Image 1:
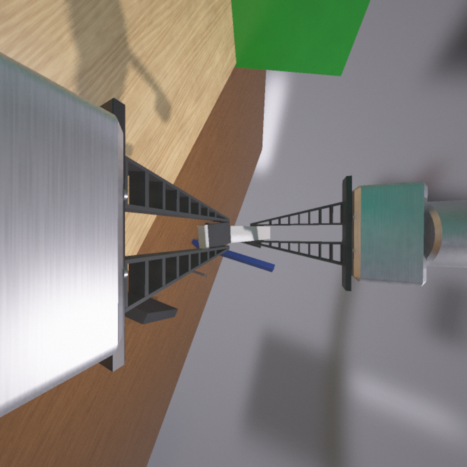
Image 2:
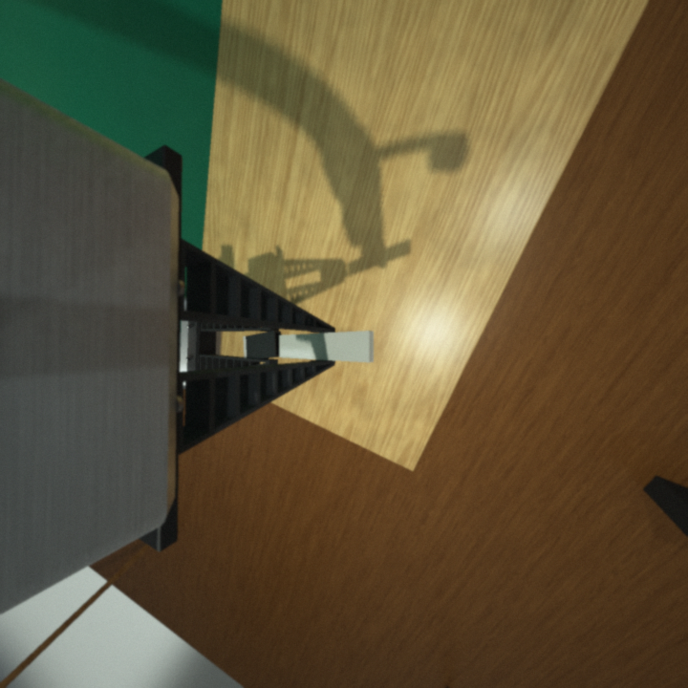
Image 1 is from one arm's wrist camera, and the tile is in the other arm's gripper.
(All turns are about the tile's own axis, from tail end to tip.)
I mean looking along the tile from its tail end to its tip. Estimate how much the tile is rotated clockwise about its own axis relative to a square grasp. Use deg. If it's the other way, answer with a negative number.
0
